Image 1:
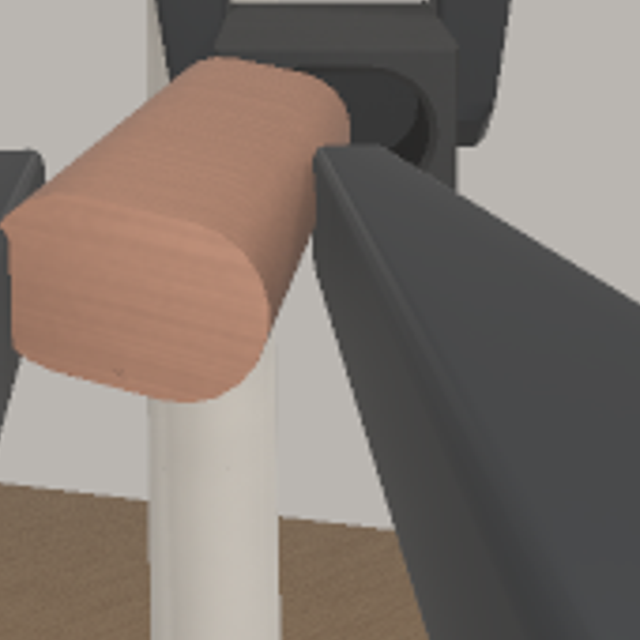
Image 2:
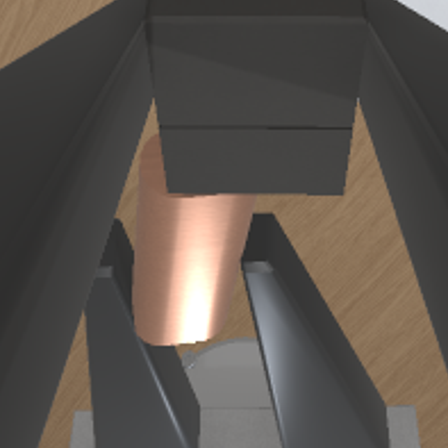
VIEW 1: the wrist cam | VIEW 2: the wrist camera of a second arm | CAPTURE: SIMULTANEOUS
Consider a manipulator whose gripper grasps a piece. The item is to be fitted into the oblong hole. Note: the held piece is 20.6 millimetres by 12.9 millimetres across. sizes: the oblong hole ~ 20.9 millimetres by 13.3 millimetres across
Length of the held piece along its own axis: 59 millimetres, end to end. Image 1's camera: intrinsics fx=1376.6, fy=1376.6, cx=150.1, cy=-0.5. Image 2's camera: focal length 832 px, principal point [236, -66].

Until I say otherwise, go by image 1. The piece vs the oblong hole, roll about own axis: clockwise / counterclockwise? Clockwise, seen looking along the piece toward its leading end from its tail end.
clockwise
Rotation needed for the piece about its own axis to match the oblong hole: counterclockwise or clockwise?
counterclockwise
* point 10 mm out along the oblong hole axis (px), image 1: [337, 153]
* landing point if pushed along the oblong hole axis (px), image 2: [201, 150]
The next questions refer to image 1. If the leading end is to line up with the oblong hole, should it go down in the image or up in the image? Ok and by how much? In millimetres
down, 1.6 mm
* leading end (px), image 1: [257, 122]
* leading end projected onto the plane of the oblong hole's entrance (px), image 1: [258, 116]
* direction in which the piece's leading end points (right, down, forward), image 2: [0.11, -0.73, -0.68]
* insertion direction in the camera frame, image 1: [0.11, -0.13, 0.99]
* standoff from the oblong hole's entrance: 2.8 mm
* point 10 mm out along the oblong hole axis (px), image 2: [255, 174]
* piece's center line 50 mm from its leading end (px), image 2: [182, 292]
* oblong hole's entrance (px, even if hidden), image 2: [255, 141]
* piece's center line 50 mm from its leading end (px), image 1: [152, 258]
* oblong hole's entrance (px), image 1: [335, 132]
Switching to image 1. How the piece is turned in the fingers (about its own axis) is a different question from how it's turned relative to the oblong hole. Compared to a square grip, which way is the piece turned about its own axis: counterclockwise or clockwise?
clockwise
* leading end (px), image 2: [202, 159]
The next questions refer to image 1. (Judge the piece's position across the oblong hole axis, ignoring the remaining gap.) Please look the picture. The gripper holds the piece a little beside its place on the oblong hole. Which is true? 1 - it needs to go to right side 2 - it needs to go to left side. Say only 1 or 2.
1
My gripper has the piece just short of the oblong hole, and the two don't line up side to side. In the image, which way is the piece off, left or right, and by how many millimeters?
Left, 8.6 mm
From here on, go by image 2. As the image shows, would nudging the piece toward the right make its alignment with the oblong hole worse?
No
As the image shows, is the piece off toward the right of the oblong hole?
No
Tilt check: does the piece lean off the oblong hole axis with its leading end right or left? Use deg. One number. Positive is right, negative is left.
7
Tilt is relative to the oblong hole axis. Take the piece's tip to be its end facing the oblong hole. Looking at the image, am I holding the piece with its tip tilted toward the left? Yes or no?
No
